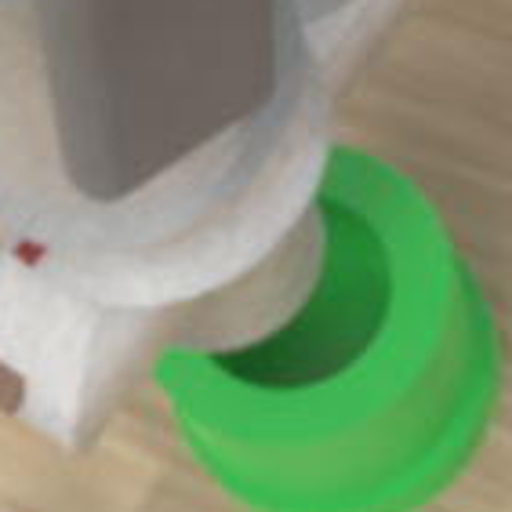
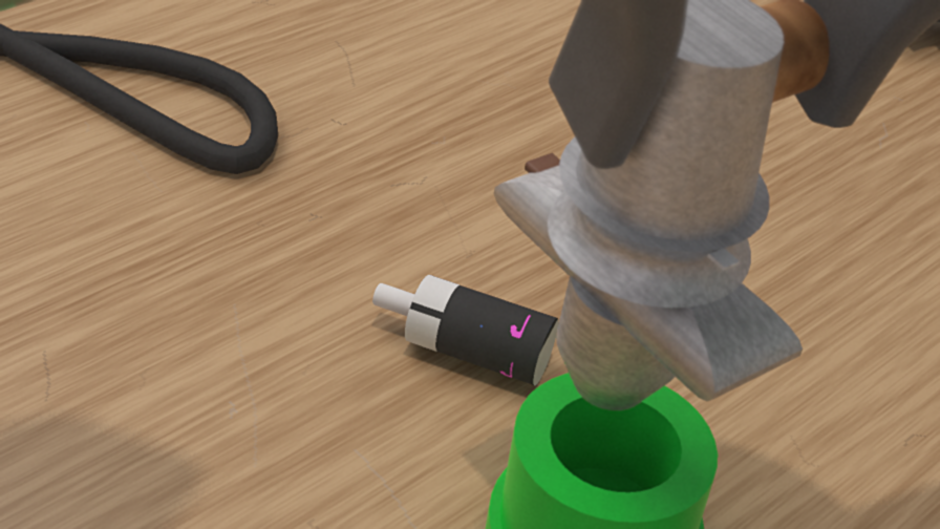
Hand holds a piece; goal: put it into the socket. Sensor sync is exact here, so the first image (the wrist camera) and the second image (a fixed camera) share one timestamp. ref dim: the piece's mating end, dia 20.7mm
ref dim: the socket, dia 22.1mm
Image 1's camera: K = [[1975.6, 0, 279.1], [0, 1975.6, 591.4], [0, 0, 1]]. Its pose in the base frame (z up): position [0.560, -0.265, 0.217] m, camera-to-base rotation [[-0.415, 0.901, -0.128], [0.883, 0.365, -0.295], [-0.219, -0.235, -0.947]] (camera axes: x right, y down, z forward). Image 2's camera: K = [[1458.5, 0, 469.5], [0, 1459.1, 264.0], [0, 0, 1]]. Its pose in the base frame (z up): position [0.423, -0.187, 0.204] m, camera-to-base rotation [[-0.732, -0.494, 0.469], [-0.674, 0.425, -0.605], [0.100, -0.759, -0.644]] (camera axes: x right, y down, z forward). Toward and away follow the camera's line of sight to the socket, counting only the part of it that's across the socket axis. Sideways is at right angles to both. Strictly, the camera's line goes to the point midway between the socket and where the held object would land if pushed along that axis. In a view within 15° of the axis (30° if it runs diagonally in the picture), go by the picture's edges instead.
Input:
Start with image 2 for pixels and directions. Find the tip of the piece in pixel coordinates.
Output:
[609, 383]
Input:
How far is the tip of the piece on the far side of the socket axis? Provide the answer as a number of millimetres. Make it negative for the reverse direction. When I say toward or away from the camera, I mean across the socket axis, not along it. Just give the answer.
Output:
3
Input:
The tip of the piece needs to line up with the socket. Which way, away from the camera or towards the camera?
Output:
towards
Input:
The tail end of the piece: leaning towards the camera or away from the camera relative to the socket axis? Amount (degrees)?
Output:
0°
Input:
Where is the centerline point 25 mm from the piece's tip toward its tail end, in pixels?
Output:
[640, 269]
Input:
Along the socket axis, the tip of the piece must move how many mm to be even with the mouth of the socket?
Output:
10 mm
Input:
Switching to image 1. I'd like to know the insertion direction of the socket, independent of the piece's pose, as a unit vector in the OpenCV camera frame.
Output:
[0.22, 0.24, 0.95]
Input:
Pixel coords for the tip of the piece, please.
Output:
[240, 288]
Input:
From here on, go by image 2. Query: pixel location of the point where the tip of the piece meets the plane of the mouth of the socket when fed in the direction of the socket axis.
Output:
[600, 423]
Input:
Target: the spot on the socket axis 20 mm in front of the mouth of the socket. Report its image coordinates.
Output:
[636, 355]
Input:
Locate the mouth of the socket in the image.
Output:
[616, 441]
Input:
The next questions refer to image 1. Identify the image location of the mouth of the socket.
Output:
[289, 290]
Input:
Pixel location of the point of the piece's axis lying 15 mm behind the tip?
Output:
[202, 223]
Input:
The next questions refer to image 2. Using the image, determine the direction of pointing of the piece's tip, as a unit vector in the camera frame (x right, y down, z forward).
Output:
[-0.13, 0.75, 0.65]
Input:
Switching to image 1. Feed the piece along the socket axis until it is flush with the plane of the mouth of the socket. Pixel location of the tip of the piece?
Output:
[261, 323]
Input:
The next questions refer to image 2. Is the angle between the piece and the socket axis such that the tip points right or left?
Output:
left
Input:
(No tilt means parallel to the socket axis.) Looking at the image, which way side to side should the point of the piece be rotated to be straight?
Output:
Right
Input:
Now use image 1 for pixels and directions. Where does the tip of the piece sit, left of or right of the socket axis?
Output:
left
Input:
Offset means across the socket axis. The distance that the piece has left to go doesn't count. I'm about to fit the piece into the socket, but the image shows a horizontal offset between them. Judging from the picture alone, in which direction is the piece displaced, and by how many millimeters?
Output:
Left, 4 mm.
